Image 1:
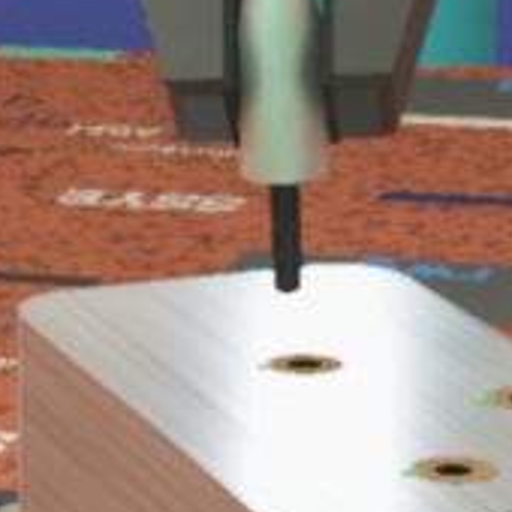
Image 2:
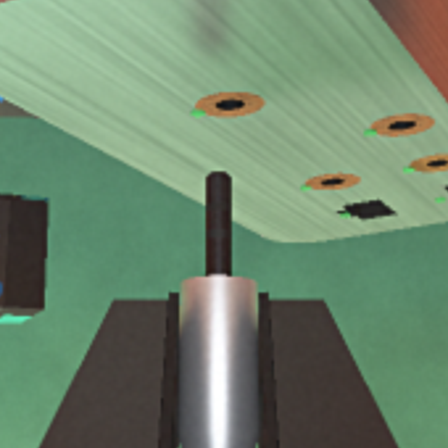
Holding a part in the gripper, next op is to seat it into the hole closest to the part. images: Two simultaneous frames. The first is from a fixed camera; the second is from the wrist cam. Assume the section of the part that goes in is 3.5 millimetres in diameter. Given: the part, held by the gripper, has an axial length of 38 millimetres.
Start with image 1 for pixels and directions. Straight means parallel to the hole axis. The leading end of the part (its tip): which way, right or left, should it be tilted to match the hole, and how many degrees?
Left, 3°

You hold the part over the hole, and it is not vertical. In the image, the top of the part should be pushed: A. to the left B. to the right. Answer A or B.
B

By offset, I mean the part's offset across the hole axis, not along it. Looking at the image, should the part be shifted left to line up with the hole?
No

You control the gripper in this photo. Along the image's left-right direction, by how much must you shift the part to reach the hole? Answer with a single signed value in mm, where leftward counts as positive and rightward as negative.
-2.1 mm

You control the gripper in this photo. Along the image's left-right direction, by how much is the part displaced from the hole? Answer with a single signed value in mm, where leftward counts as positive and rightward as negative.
+2.1 mm
